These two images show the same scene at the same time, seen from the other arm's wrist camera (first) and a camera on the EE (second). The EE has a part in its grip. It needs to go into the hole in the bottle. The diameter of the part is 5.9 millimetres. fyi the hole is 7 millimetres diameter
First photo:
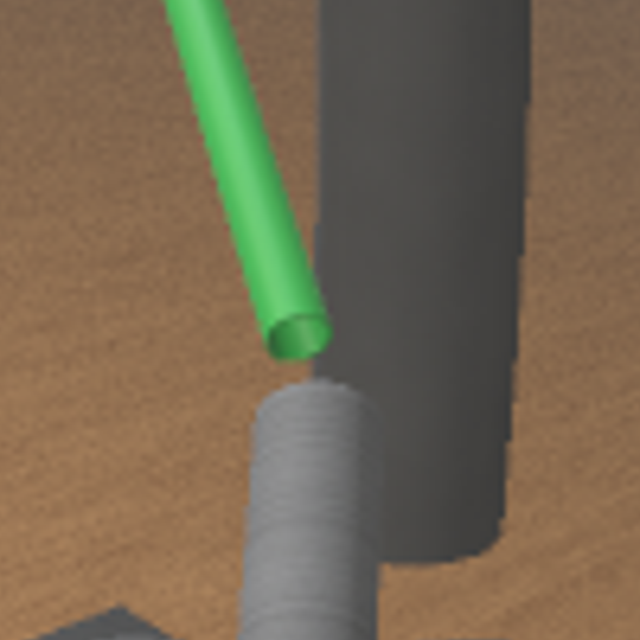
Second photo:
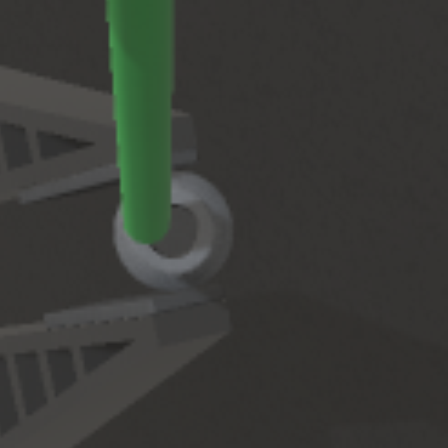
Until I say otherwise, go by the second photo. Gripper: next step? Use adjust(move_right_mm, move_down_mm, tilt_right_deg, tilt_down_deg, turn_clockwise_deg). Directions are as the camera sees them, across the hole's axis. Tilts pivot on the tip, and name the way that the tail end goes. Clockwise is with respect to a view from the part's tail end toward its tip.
adjust(3.4, 1.3, 0, 16, 0)
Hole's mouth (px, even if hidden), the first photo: [319, 419]
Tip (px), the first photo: [298, 338]
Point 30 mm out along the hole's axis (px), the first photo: [334, 168]
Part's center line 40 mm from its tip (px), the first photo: [211, 59]
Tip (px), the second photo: [146, 221]
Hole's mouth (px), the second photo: [173, 231]
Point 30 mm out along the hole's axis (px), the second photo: [173, 231]
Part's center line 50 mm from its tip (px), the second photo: [142, 73]
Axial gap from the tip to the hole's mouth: 6.4 mm
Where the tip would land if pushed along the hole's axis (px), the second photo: [147, 221]
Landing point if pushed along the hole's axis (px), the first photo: [294, 396]
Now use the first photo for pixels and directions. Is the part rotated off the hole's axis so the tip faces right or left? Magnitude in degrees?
Right, 15.4°
